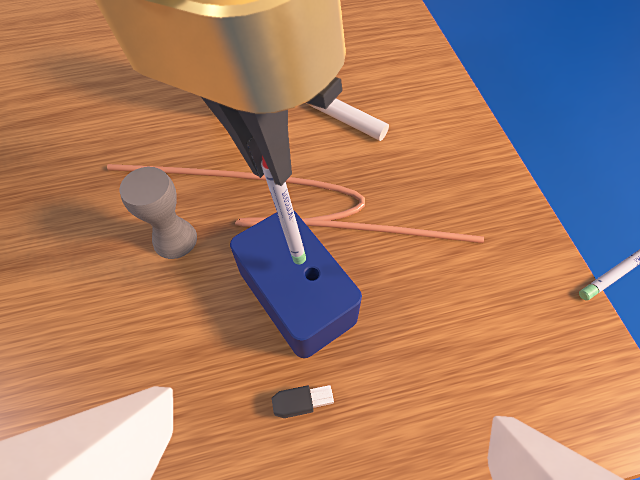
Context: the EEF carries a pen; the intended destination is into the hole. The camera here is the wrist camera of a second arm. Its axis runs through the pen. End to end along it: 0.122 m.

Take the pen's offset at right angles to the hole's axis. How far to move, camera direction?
2.8 mm toward the camera.

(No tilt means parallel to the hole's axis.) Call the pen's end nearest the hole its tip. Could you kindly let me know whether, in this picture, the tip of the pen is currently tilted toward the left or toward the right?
The tip is tilted toward the right.

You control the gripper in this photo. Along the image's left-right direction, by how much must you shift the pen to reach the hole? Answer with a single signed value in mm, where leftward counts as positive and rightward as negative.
-8.0 mm
